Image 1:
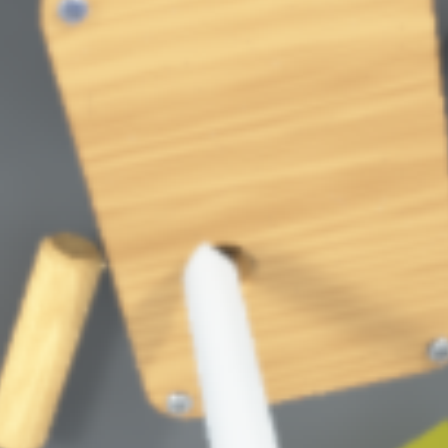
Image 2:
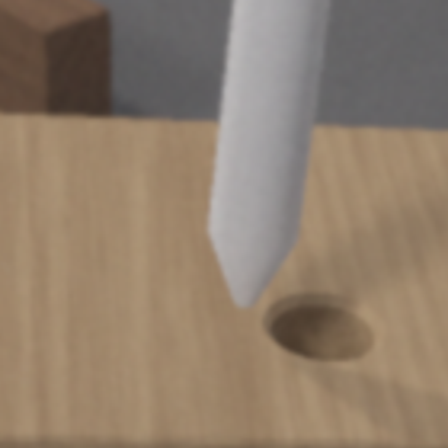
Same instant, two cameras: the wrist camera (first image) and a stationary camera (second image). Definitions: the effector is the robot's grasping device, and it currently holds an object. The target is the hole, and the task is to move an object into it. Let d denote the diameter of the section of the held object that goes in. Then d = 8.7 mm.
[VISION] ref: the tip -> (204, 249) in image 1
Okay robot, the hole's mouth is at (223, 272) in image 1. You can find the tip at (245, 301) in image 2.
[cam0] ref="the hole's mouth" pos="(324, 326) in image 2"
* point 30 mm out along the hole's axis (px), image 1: (247, 386)
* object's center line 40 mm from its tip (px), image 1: (236, 412)
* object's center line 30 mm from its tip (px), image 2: (279, 25)
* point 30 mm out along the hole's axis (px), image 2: (360, 57)
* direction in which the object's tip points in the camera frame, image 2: [-0.13, 0.92, 0.38]
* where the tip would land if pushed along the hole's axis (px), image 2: (240, 337)
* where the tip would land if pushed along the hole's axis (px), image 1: (201, 235)
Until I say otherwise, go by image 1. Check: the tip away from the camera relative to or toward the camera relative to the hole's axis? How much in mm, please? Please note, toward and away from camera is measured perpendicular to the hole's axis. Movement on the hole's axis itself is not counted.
toward, 8.4 mm
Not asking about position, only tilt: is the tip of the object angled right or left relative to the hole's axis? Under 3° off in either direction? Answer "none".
none
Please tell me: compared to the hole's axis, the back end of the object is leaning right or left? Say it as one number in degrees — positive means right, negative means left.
0
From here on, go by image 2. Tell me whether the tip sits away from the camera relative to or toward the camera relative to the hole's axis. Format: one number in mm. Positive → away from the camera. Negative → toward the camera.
-3.7
